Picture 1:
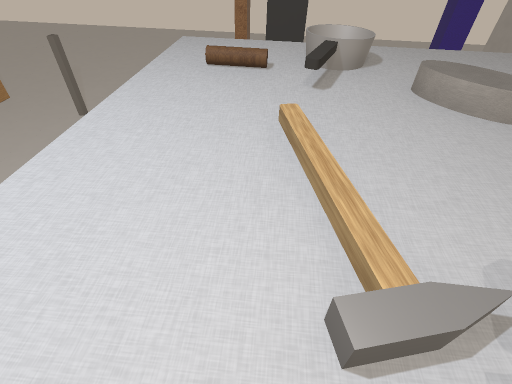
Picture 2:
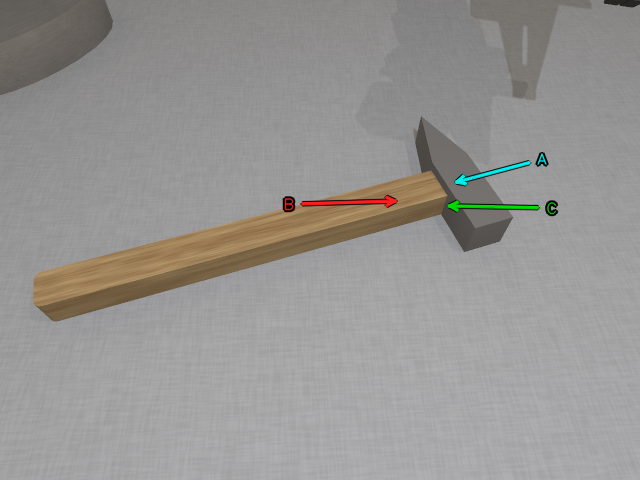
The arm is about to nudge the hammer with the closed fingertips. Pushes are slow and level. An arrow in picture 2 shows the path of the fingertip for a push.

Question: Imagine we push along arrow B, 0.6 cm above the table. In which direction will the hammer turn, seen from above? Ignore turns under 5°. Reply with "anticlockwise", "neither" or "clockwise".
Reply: anticlockwise
